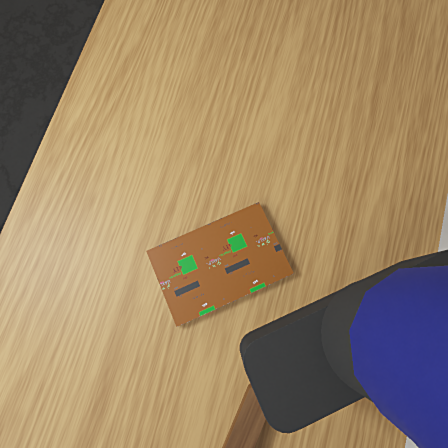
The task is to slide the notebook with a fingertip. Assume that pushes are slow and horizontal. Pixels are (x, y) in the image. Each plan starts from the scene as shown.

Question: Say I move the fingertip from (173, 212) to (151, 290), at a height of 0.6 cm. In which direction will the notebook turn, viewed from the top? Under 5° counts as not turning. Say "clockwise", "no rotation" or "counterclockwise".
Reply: counterclockwise

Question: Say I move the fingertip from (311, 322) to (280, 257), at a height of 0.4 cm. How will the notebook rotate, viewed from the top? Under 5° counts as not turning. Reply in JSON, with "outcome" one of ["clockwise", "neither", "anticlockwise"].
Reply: {"outcome": "anticlockwise"}

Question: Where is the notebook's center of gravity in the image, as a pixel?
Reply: (219, 262)

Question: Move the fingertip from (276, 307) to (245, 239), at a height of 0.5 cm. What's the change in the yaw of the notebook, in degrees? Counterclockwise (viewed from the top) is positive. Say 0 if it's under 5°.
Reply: 33

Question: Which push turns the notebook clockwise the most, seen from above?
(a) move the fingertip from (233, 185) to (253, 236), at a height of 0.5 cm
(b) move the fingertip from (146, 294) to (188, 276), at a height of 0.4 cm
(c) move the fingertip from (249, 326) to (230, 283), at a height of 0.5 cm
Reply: (a)

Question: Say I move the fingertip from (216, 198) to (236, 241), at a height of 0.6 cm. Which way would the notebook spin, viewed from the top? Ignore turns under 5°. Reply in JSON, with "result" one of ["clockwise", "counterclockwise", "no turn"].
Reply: {"result": "clockwise"}
